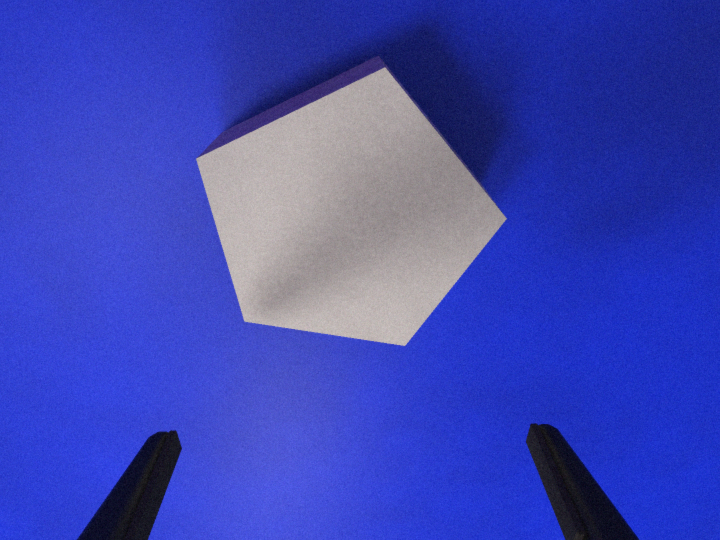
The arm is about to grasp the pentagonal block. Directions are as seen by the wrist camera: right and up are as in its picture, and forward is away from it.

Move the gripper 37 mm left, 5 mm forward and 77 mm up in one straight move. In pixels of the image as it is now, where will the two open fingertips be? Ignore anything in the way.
[24, 89] and [358, 87]

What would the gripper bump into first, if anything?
The pentagonal block

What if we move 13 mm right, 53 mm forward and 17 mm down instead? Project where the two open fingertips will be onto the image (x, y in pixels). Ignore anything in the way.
[283, 428] and [508, 424]

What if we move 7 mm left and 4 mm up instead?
[148, 422] and [496, 415]

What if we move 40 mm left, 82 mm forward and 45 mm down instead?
[162, 474] and [351, 470]

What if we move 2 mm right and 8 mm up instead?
[189, 403] and [536, 397]
